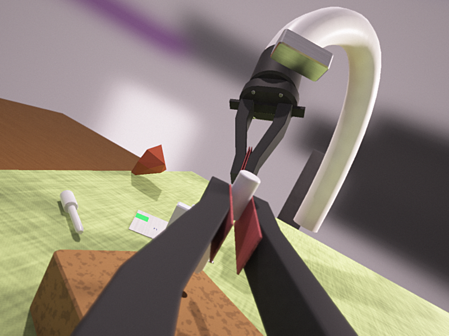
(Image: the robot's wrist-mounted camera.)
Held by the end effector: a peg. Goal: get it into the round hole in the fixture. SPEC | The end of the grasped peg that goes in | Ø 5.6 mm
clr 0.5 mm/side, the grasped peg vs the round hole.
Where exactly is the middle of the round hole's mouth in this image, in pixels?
[181, 293]

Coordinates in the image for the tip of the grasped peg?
[196, 271]

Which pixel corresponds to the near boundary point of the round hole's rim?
[180, 296]

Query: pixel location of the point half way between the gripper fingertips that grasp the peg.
[232, 204]

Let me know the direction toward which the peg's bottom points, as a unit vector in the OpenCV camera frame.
[-0.45, 0.85, 0.28]

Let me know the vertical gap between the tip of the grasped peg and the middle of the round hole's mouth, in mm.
12.4 mm

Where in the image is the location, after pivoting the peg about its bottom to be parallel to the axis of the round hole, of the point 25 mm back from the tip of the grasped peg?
[217, 230]

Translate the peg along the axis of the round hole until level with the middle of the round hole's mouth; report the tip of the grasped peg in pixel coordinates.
[186, 290]

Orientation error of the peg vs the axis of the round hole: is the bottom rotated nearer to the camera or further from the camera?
further

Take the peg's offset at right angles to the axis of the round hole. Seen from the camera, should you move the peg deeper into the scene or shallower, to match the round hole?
Shallower

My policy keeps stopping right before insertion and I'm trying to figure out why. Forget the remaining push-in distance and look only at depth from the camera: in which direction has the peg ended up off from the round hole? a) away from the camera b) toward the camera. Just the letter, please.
a

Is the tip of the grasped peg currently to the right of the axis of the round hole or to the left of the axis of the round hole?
right

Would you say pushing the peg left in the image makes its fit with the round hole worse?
No

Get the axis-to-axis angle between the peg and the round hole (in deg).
10°
